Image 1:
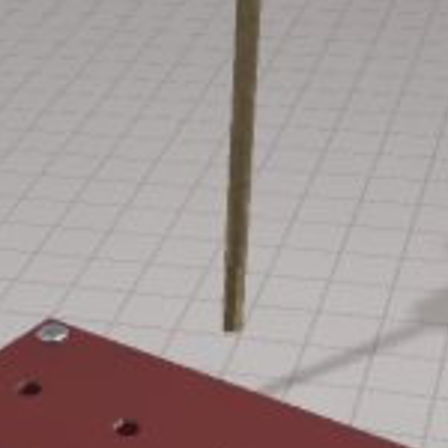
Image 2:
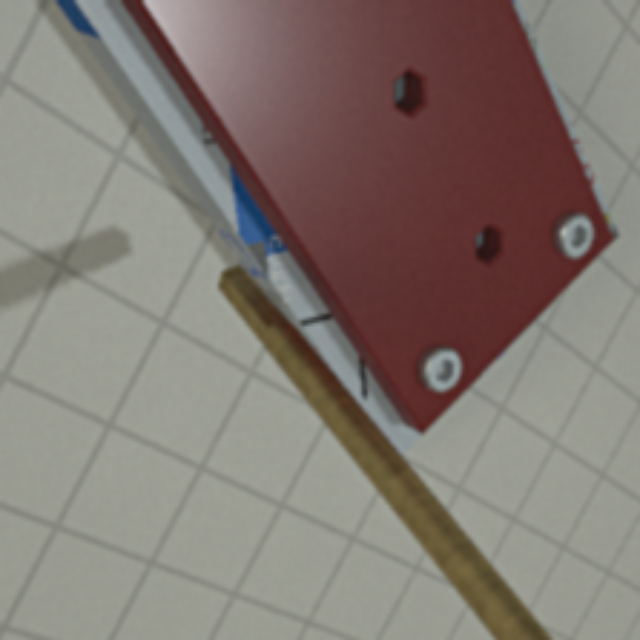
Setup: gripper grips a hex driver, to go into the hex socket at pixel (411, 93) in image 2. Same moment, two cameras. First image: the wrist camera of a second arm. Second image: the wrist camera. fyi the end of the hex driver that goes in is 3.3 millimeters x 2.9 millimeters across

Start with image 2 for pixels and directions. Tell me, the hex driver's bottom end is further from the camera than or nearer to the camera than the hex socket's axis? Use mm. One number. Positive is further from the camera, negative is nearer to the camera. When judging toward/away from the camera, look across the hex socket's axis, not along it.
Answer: -14.9
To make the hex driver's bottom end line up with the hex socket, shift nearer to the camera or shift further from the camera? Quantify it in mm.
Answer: Further, 14.9 mm
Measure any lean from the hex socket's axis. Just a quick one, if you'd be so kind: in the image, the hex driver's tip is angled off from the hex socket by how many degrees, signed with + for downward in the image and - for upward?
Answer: -16°
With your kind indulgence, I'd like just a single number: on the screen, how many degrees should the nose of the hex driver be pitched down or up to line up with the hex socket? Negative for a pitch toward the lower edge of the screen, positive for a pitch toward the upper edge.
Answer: -16°
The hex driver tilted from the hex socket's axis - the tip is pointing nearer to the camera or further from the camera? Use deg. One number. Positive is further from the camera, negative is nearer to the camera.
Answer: 2
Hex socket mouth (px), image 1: [127, 427]
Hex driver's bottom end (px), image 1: [232, 331]
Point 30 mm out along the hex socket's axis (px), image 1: [118, 225]
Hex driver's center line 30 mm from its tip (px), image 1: [242, 117]
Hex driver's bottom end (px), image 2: [233, 279]
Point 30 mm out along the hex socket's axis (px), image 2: [624, 157]
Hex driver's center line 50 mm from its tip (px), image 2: [514, 627]
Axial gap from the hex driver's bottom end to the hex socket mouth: 2.7 mm
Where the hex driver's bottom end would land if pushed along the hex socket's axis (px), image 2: [218, 272]
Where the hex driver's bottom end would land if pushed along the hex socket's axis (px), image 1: [231, 347]
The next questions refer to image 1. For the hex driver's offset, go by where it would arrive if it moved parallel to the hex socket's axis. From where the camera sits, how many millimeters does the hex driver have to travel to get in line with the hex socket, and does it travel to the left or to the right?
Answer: 15.5 mm, to the left
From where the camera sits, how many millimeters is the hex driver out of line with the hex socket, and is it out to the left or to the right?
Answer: 15.5 mm, to the right
